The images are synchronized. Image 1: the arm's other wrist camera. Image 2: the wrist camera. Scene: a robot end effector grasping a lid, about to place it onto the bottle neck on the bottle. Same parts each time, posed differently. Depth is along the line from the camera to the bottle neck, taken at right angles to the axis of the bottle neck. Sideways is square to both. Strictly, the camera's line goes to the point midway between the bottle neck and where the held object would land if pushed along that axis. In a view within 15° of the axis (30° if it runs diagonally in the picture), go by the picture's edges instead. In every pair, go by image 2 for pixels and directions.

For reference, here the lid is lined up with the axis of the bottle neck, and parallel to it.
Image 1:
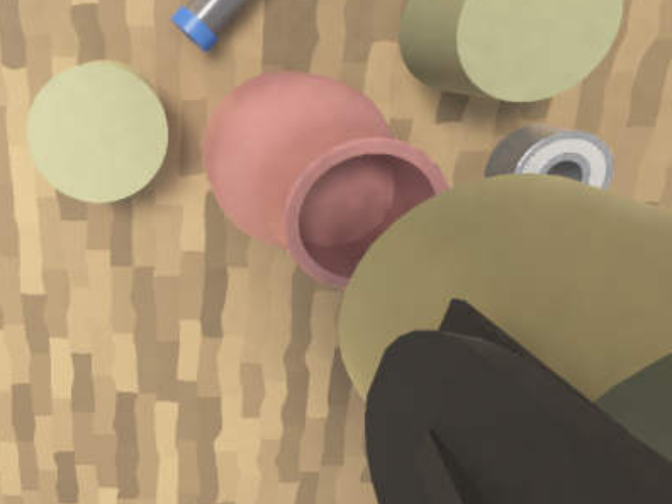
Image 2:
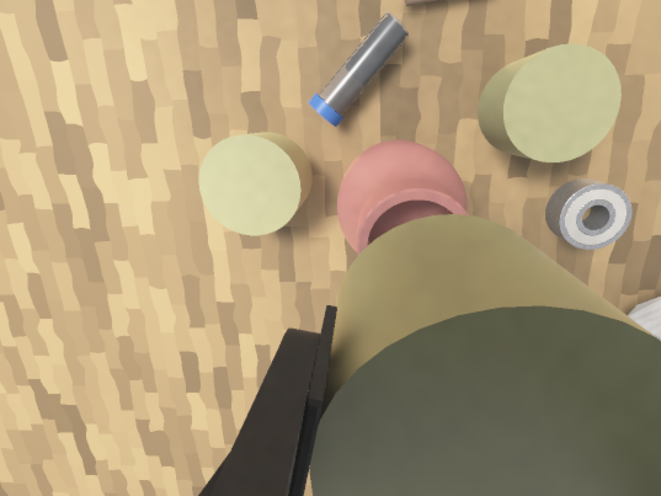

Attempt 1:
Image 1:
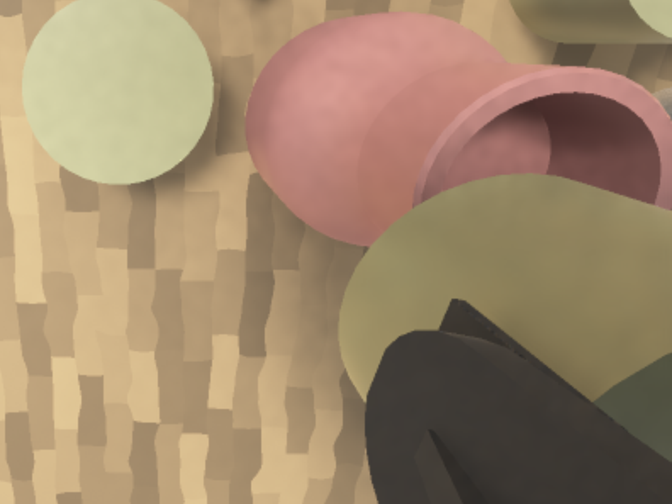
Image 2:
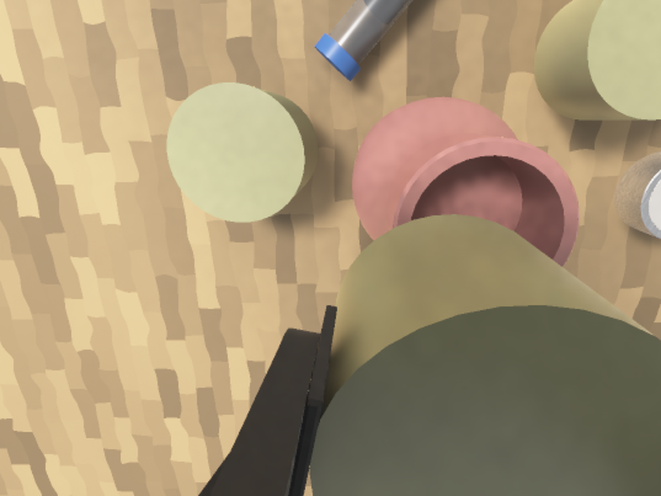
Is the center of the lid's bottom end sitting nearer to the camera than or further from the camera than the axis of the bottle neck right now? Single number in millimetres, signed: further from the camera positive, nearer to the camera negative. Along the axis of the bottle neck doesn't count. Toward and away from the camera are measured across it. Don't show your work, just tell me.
9

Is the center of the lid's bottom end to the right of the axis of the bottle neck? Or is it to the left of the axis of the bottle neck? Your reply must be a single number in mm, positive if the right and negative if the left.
-16

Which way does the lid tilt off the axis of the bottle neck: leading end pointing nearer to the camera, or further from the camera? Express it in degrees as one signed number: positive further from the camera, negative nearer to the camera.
0

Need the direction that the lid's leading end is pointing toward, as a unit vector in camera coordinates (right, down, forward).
[0.04, -0.25, 0.97]

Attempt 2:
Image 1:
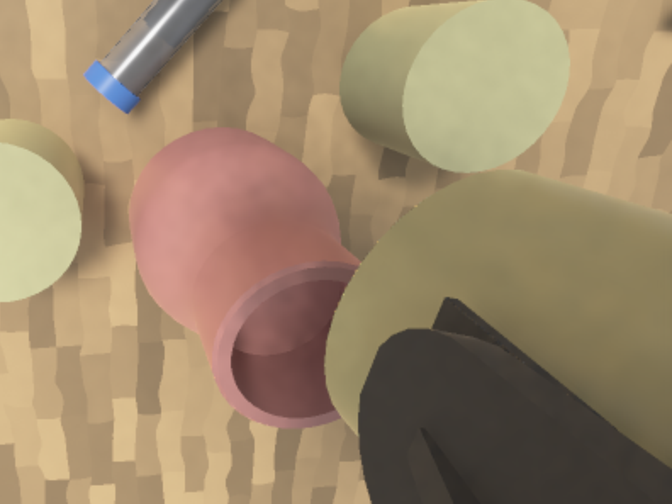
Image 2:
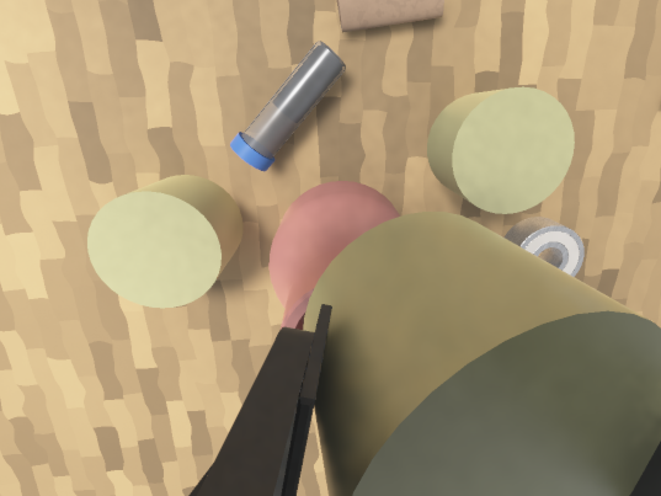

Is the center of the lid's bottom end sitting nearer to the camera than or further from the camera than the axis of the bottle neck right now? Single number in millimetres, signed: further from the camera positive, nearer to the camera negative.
-16

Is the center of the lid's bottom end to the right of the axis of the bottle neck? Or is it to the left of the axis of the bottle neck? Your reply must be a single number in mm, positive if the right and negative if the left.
15

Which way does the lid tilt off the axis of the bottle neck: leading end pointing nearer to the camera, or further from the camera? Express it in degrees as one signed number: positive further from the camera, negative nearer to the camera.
-4

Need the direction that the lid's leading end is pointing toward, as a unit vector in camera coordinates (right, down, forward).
[-0.27, -0.29, 0.92]

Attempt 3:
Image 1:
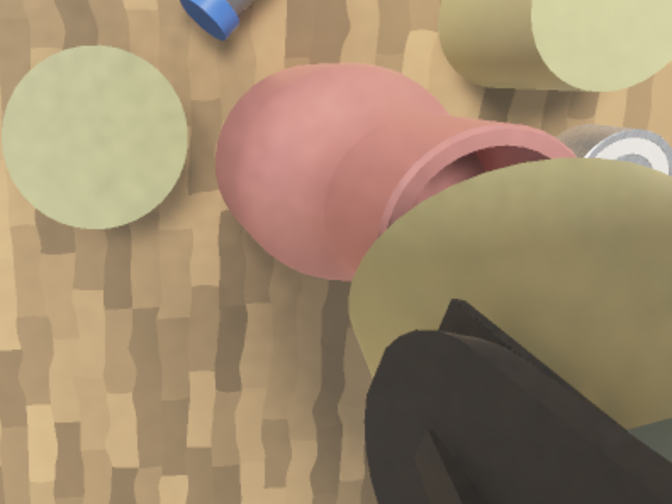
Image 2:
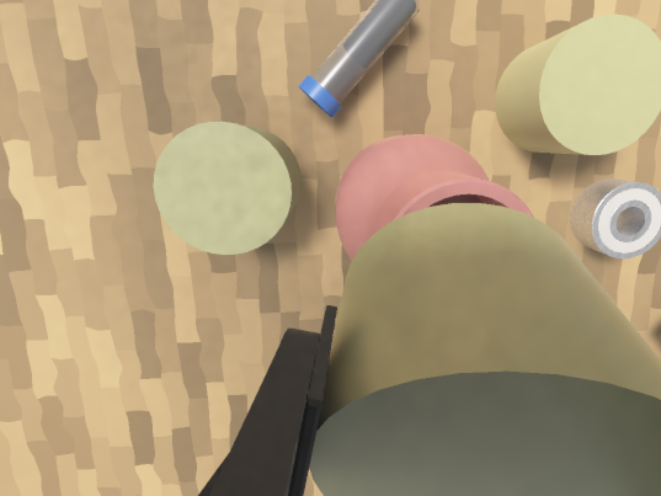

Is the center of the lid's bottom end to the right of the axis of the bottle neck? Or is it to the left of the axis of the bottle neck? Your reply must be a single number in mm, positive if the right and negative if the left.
-7

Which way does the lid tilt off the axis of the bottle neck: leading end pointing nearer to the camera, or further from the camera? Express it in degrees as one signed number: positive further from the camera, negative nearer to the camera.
-6

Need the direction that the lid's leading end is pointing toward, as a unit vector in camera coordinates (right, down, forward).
[0.12, -0.47, 0.87]

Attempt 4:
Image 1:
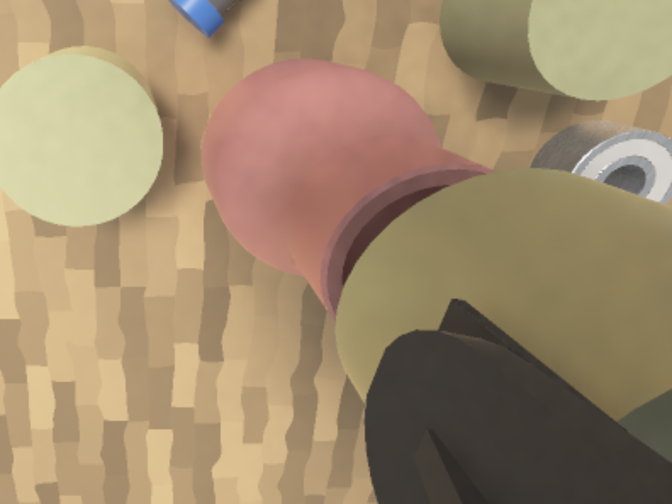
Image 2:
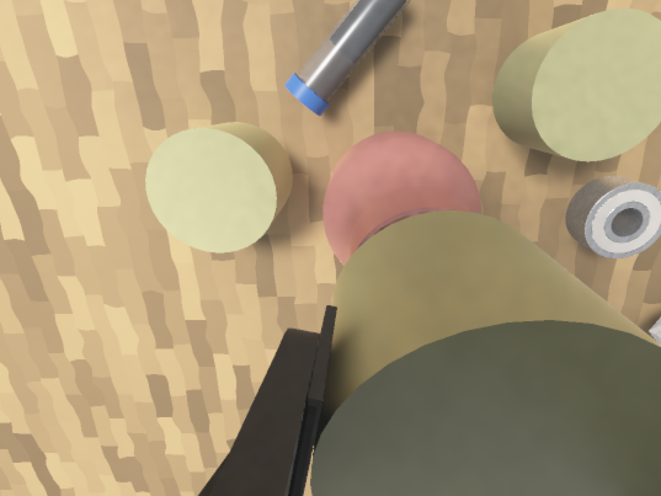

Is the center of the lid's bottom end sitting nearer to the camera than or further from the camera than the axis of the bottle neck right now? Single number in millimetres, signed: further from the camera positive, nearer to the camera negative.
0

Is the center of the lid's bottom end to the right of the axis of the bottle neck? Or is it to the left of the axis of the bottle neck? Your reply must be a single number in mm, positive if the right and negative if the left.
0

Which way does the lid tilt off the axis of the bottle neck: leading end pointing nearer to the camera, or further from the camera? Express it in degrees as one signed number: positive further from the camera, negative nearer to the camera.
0

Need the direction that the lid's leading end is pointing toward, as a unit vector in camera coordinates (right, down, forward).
[0.00, -0.31, 0.95]
